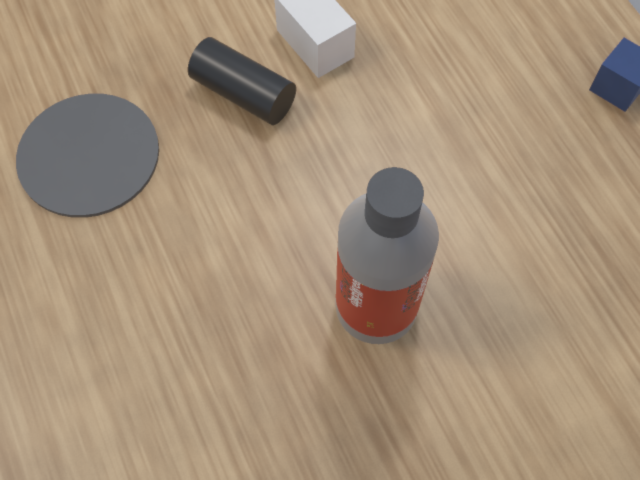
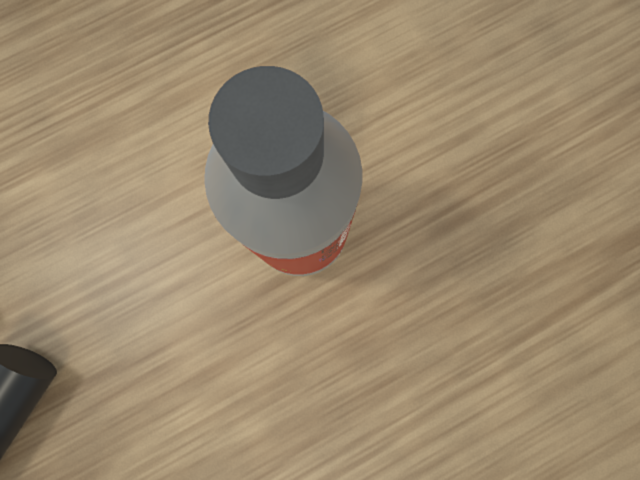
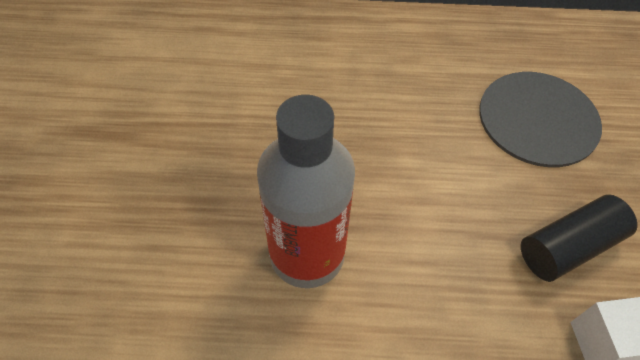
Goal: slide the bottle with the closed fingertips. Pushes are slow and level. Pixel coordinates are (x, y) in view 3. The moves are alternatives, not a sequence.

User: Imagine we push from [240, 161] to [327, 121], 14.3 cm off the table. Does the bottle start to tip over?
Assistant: Yes

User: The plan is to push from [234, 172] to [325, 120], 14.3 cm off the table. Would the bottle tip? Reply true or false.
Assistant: true
